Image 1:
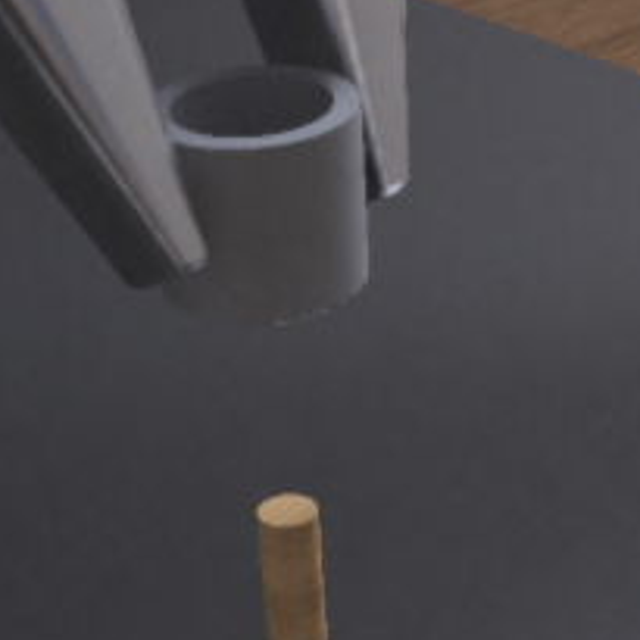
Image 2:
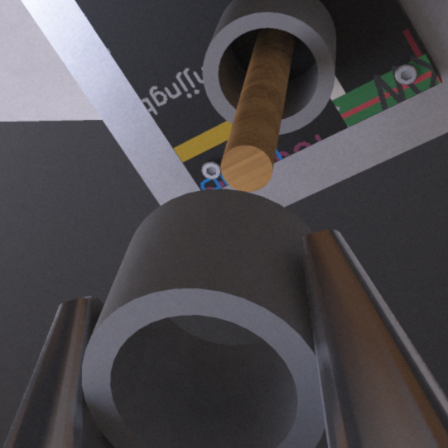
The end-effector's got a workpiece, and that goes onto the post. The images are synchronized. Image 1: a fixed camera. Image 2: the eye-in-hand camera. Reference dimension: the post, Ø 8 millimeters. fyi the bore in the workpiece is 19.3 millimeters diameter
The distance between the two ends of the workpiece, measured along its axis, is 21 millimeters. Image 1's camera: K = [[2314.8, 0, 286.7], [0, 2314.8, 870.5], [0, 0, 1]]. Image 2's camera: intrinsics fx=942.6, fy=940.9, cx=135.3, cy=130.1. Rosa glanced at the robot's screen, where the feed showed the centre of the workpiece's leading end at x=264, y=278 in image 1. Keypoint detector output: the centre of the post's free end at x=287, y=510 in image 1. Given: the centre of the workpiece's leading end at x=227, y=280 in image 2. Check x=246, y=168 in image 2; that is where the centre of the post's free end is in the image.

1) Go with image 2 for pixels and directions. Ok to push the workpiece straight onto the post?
Yes. It's lined up and straight, so slide it straight on.
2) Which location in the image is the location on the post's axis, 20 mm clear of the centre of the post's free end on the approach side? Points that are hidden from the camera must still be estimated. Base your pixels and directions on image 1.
x=276, y=371
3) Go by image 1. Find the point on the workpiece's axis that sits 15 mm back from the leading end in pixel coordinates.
x=255, y=159
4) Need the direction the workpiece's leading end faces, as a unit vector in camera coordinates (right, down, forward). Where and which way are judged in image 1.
[0.07, 0.77, 0.63]
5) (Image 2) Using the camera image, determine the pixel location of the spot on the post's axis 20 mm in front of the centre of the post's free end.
x=231, y=233
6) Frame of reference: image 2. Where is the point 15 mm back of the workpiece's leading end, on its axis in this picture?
x=210, y=355
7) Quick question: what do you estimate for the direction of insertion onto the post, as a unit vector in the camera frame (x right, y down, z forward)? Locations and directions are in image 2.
[0.20, -0.40, 0.89]
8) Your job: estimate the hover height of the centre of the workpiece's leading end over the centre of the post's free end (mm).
33.1
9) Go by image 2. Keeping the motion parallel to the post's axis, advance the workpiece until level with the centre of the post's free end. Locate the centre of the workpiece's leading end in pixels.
x=252, y=163
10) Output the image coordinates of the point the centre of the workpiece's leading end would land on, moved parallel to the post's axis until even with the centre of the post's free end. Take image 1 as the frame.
x=282, y=515
